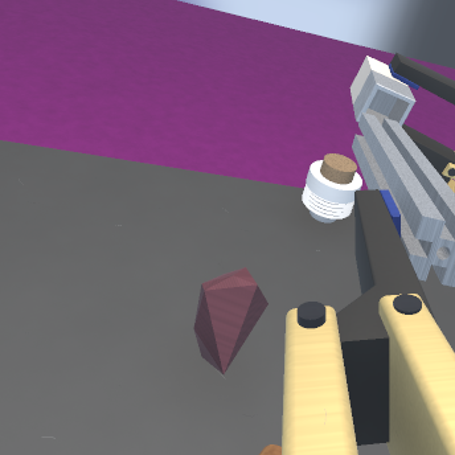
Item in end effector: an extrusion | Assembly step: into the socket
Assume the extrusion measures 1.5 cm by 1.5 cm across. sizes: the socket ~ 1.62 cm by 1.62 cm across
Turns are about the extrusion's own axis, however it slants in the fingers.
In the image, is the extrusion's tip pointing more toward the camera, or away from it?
away
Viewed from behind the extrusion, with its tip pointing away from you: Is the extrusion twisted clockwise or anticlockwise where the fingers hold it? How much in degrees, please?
17° clockwise
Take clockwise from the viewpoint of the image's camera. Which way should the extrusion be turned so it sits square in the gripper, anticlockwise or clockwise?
anticlockwise
